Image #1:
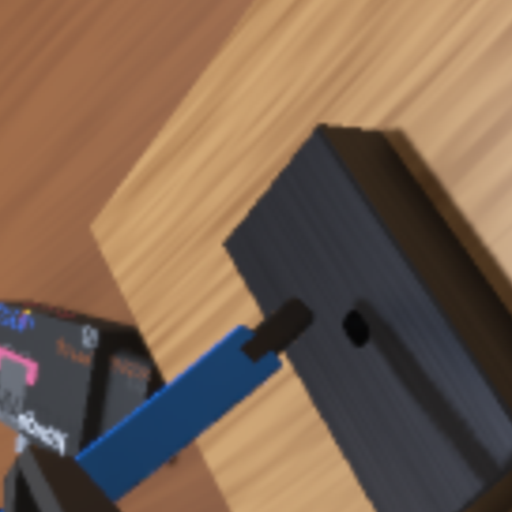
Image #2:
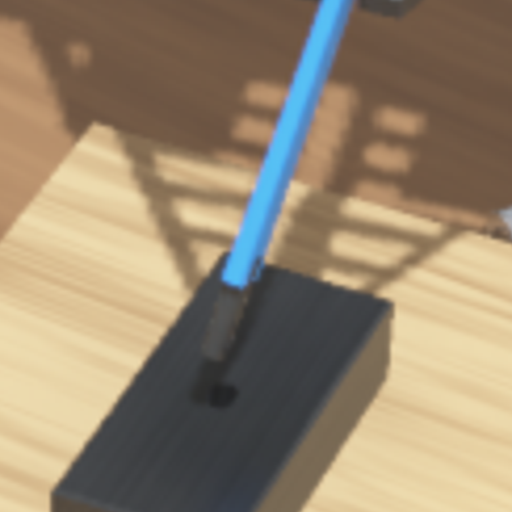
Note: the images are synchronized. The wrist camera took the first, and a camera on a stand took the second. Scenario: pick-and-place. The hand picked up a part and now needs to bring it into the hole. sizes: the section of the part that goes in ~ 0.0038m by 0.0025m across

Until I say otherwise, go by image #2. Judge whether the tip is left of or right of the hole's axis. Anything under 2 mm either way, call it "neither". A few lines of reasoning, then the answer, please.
Tip at (213, 354), hole at (221, 395)
Gap along the axis ≈ 7.2 mm
Pushed straight in, it lands at (210, 407)
Its miss has a component of 10.6 px left
Scale that way ≈ 9.55 px/mm
Offset = 10.6 / 9.55 = 1.1 mm
=> neither
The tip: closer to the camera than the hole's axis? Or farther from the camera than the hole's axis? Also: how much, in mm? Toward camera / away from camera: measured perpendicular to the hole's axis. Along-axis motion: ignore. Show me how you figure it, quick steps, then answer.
Image #2: tip at (213, 354), hole at (221, 395)
Image #1: tip at (300, 311), hole at (356, 328)
Let g be the gap along the axis, d the offset away from image #2's camera, and s the offset to the right in image #2
s ≈ -1.1 mm
In image #2 it looks 4.2 mm out along the axis: 0.77 g + 0.64 d = 4.2
In image #1 it looks 5.6 mm out along the axis: 0.66 g - 0.64 d + 0.39 s = 5.6
Solving: g = 7.2 mm, d = -2.0 mm
=> closer, 2.0 mm
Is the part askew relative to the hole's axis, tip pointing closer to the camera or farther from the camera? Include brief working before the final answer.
If it were straight, the part would be seen about 51° from end-on
It's seen about 74° from end-on
Its rear end leans 74 - 51 = 23° farther from the camera, so its tip points closer to the camera
=> closer
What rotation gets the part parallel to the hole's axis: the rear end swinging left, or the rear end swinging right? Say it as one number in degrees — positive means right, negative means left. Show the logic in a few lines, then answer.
Tip at (213, 354)
30 mm back along its center line: (307, 86)
If it were straight, that would be at (224, 120)
The difference has a component of 81.9 px right
At about 9.98 px/mm, that's 81.9 / 9.98 = 8.2 mm
Its rear end leans asin(8.2 / 30) = 16° that way, so its tip points left
=> -16
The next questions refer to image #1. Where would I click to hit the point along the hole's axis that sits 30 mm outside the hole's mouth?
(131, 334)
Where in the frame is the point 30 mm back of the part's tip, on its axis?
(125, 456)
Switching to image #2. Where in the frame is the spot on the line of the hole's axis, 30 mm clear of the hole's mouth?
(233, 166)
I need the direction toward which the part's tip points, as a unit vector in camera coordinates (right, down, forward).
[-0.31, 0.90, 0.29]
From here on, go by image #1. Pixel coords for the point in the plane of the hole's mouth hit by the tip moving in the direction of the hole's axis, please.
(347, 310)
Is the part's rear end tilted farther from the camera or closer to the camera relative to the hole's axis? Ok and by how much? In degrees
closer, 12 degrees
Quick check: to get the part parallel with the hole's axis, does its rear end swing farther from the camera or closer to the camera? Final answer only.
farther
